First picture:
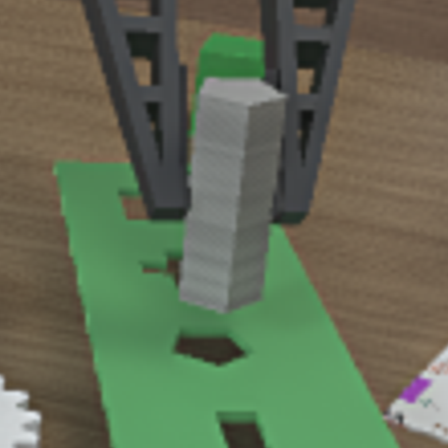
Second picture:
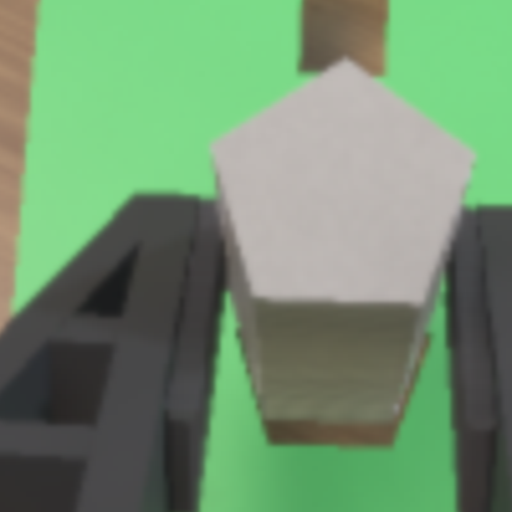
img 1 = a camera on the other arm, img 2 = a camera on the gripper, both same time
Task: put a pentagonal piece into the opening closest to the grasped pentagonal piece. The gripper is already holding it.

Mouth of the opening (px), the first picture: [211, 345]
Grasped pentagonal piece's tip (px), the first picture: [218, 293]
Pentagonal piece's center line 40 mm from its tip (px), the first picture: [240, 91]
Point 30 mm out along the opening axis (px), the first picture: [228, 200]
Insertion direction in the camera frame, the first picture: [-0.13, 0.90, 0.42]
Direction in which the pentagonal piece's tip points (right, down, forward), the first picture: [-0.12, 0.90, 0.42]
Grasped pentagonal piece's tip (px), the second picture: [331, 335]
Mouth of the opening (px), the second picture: [332, 363]
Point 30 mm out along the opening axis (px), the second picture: [335, 273]
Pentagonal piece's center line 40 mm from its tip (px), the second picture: [341, 191]
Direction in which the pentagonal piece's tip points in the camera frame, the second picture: [-0.04, 0.44, 0.90]
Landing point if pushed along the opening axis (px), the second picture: [330, 364]
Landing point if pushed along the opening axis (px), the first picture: [212, 344]
